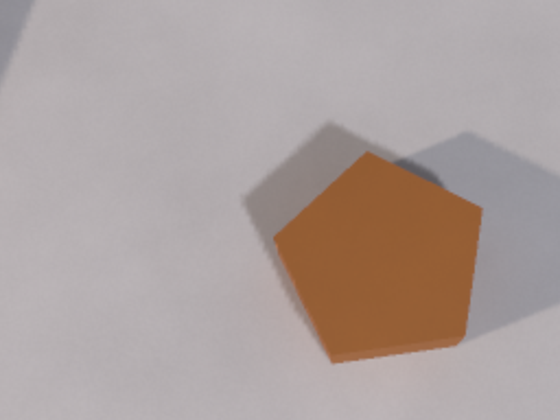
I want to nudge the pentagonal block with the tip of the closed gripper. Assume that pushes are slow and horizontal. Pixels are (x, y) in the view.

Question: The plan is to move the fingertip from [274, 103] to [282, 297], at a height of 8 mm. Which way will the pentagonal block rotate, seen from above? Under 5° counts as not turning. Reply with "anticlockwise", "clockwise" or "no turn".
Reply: anticlockwise

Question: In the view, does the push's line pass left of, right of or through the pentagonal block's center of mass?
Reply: Left of it

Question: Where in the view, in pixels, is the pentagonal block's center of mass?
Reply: [382, 263]

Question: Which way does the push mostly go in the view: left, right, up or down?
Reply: down
